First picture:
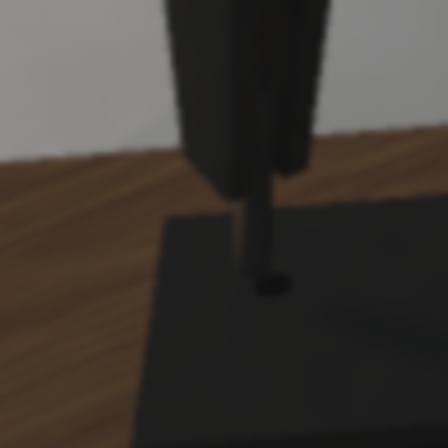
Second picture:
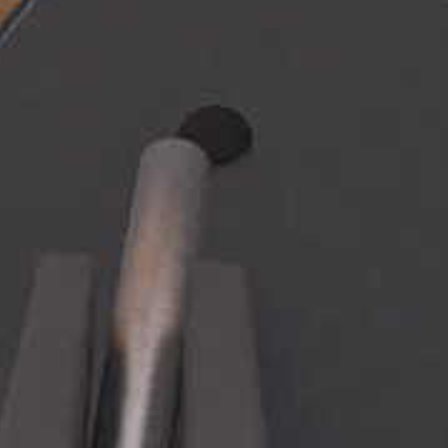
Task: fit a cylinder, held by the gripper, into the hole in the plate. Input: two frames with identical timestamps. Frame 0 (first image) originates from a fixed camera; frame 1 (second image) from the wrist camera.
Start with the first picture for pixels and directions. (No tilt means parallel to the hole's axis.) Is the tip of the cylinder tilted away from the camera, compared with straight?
Yes
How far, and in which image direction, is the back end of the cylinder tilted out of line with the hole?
7° to the right
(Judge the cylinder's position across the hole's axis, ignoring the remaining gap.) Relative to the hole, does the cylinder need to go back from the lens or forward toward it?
Back from the lens, 2 mm.
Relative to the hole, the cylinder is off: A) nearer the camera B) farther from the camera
A
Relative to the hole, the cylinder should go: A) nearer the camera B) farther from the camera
B
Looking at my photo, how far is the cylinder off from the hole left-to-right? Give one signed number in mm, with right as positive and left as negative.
-3 mm
